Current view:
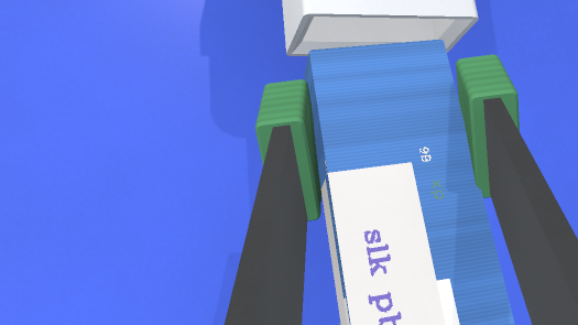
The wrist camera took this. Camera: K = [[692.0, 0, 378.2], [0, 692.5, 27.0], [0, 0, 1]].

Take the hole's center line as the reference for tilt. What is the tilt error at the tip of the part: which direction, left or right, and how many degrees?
Left, 3°
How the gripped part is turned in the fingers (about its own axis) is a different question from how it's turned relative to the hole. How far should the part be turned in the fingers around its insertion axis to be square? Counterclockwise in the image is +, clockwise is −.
14°
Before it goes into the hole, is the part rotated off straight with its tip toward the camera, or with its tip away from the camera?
It's rotated with its tip away from the camera.
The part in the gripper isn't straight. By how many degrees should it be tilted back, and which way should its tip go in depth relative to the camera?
2°, tip toward the camera
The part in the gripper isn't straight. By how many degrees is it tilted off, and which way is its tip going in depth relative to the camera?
2°, tip away from the camera
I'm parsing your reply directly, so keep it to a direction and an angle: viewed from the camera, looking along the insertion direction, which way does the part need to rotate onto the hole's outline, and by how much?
clockwise 6°
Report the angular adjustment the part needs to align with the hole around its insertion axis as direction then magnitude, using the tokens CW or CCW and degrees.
CW 6
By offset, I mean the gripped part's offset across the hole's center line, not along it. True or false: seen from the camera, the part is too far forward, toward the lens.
True
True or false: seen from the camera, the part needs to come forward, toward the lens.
False
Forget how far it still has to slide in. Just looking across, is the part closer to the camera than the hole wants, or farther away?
closer
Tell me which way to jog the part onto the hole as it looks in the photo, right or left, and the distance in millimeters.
Right, 2 millimeters
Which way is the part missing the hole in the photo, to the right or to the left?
It's missing it to the left.
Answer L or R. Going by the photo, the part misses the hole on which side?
L
